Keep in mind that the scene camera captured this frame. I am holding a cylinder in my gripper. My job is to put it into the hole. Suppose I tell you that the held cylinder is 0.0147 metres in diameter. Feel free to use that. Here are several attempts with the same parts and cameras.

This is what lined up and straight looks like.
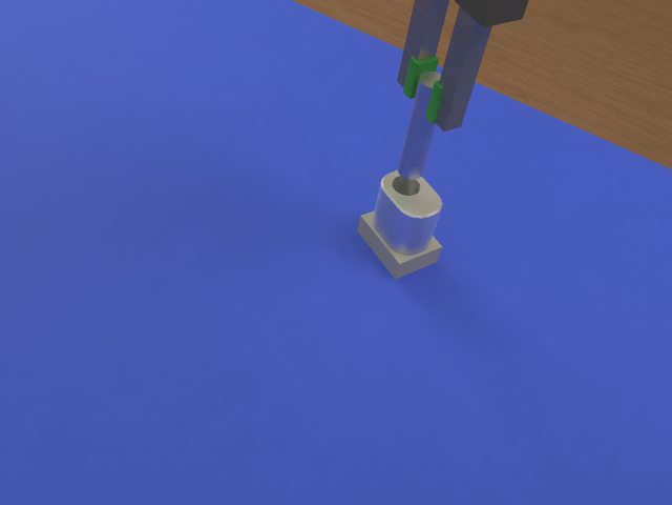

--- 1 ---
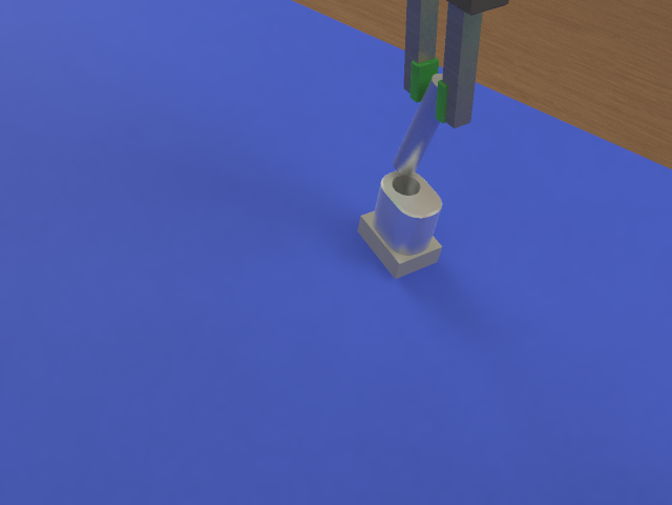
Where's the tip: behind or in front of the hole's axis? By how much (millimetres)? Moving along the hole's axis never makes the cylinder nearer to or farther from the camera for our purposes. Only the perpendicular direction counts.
11.8 mm behind
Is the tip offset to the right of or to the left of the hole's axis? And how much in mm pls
3.7 mm left
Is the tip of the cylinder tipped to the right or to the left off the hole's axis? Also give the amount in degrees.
9° left
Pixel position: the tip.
(404, 166)

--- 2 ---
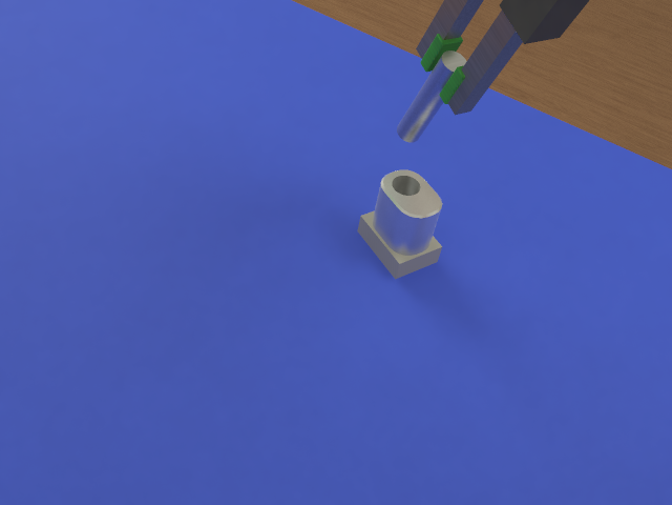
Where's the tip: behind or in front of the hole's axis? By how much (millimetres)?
25.8 mm behind
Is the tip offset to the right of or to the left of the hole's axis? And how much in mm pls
6.5 mm left
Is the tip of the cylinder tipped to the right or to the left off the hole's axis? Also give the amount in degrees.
14° left
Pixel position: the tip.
(408, 132)

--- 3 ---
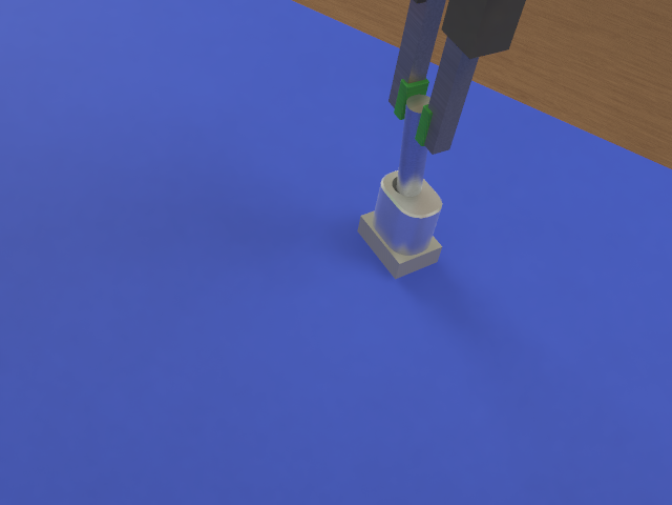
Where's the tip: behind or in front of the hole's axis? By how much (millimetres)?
2.1 mm in front
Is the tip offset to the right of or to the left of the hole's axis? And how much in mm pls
1.9 mm right
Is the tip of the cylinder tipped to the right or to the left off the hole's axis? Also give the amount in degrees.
5° right
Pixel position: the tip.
(409, 187)

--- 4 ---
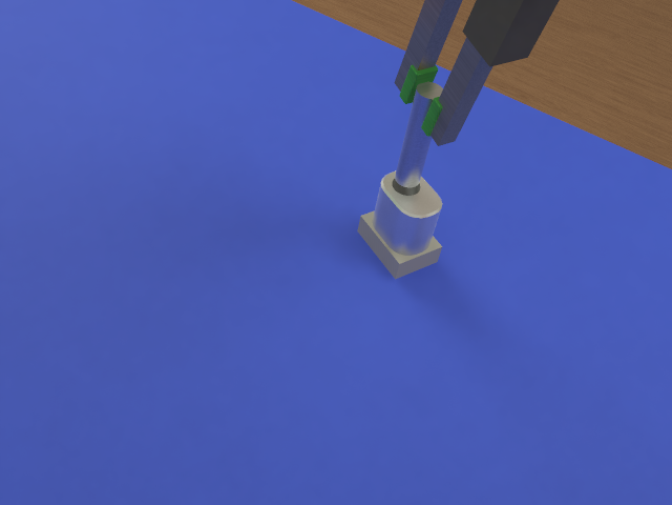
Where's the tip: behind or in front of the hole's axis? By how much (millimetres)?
0.3 mm behind
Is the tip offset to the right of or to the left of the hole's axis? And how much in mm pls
0.3 mm left
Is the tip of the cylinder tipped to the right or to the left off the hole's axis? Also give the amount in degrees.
0°
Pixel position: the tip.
(407, 178)
